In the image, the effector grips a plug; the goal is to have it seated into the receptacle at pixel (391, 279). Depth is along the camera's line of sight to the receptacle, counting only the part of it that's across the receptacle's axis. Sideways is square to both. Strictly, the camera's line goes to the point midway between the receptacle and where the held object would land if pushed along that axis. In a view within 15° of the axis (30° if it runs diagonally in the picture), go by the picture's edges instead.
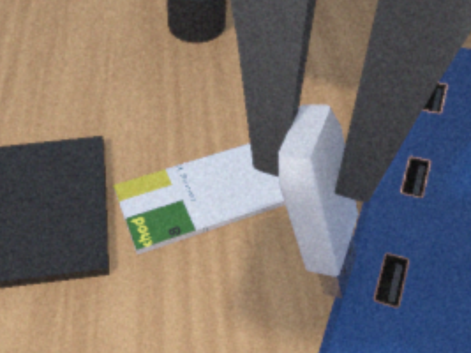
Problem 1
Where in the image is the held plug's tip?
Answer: (340, 274)
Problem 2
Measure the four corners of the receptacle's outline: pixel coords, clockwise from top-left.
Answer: (386, 253), (407, 259), (397, 307), (374, 300)
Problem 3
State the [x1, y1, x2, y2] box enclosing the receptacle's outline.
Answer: [374, 253, 407, 307]
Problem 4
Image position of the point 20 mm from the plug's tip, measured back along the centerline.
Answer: (326, 218)
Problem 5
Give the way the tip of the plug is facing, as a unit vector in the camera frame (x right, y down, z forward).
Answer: [0.31, 0.71, 0.63]
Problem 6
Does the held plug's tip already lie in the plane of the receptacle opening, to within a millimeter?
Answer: yes
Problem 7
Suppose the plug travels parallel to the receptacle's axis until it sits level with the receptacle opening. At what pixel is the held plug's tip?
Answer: (340, 275)
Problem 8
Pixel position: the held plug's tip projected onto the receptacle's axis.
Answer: (392, 278)
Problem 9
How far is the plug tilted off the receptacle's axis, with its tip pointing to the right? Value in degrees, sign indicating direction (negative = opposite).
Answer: +11.5
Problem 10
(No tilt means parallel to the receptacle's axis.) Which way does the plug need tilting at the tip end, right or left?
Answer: Left
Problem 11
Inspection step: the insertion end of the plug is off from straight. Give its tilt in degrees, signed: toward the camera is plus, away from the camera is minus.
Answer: 1.7°
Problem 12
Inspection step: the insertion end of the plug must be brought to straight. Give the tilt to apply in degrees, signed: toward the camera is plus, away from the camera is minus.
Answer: -1.7°
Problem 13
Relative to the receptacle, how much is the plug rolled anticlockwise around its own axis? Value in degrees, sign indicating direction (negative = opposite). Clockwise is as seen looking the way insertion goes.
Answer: -0.3
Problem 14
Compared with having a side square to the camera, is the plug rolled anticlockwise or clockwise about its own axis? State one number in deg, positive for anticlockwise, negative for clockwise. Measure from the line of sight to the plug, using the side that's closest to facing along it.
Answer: -26.2
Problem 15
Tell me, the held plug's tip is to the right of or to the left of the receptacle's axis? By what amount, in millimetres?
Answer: 10.8 mm left
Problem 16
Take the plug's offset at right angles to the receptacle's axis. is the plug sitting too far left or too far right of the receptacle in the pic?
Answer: too far left
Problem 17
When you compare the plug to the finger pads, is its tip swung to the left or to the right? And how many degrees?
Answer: 15.6° right
